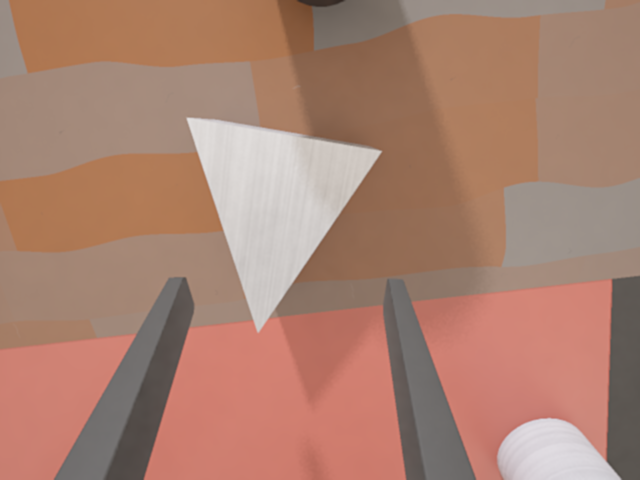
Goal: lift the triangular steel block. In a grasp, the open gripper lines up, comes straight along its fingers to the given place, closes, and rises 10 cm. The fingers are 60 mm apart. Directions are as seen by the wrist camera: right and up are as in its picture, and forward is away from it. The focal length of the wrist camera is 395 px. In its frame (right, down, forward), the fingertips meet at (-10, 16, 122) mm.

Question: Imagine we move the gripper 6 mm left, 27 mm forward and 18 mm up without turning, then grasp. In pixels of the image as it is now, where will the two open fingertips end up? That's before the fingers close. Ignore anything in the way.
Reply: (198, 235) and (357, 236)

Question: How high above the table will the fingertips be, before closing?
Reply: 39 mm

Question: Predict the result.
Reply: It slips out of the fingers as they lift.

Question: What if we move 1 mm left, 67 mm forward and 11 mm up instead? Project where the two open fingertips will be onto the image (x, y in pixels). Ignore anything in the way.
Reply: (235, 250) and (360, 250)

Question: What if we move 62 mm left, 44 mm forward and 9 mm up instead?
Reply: (76, 256) and (219, 257)

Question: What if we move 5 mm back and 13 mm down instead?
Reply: (185, 338) and (387, 340)

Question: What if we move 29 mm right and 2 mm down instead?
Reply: (285, 298) and (479, 300)

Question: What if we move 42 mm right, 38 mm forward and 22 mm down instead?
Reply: (325, 332) and (473, 334)

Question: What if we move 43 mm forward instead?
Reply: (224, 278) and (367, 279)

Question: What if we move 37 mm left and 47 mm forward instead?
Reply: (140, 277) and (281, 278)

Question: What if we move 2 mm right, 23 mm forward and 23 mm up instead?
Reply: (215, 219) and (379, 220)
